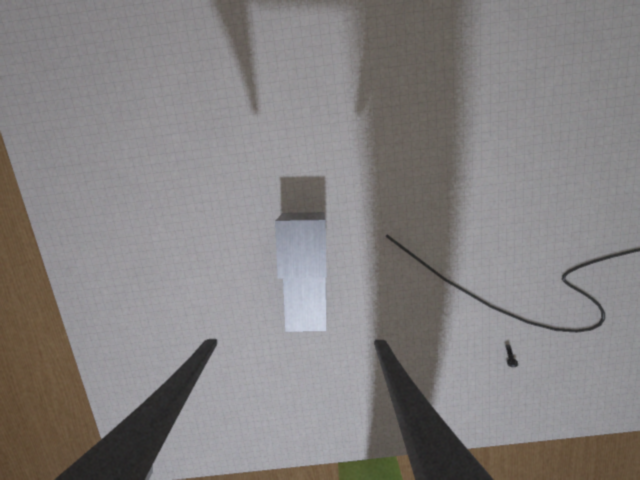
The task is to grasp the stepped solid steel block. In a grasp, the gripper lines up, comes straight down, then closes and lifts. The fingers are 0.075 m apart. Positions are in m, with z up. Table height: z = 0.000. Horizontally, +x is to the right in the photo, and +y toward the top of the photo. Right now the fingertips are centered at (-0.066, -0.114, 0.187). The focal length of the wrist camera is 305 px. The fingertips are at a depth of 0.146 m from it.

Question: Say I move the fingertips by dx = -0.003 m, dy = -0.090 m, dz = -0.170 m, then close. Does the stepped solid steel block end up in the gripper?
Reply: No

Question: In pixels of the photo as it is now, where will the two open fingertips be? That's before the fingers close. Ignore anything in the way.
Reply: (270, 331) and (339, 331)

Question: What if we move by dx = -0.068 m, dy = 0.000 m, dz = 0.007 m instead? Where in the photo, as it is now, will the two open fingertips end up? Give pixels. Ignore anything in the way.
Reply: (62, 351) and (228, 351)

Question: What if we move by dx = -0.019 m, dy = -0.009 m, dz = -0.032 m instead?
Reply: (202, 326) and (331, 327)

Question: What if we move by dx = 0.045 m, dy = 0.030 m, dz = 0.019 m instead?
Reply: (310, 299) and (497, 300)

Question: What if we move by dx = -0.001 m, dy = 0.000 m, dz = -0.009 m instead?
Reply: (221, 332) and (368, 332)
